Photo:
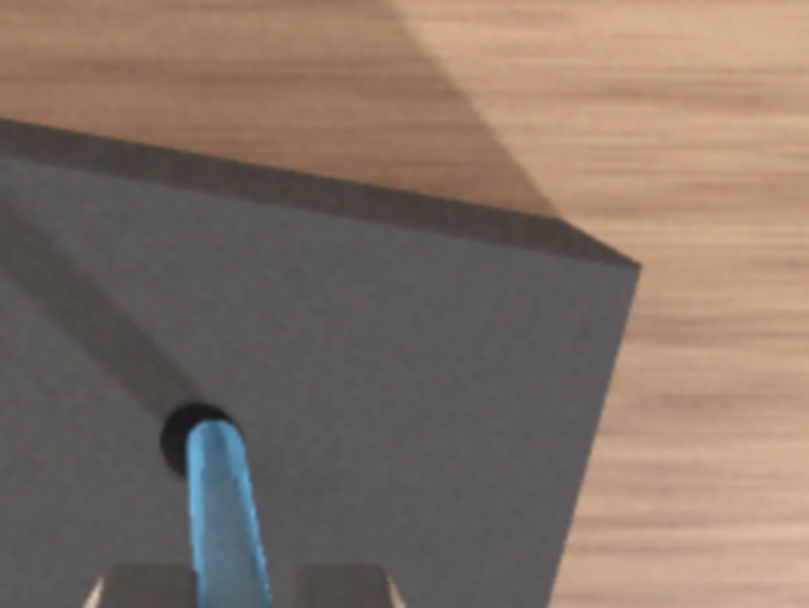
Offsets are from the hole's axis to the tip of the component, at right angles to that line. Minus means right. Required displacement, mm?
2.2 mm

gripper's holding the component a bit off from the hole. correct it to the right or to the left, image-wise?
to the left

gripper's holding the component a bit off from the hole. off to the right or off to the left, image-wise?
to the right
